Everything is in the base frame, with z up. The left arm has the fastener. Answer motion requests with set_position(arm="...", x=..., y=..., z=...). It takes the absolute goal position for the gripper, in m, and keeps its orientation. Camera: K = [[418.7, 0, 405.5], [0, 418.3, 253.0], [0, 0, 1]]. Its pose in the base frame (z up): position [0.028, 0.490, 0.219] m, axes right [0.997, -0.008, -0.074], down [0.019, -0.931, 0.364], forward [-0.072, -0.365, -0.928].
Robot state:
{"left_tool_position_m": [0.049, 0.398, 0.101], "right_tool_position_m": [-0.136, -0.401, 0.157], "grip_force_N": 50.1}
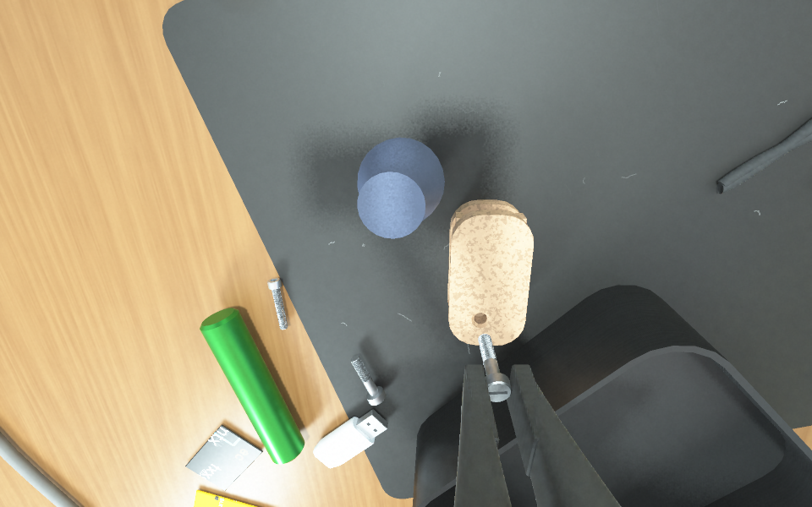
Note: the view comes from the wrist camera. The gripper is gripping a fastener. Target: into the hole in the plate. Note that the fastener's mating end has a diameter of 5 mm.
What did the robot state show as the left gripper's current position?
[0.049, 0.398, 0.101]

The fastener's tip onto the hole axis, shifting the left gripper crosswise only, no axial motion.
set_position(arm="left", x=0.049, y=0.398, z=0.101)

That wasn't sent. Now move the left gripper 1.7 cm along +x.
set_position(arm="left", x=0.066, y=0.398, z=0.101)

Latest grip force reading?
50.1 N
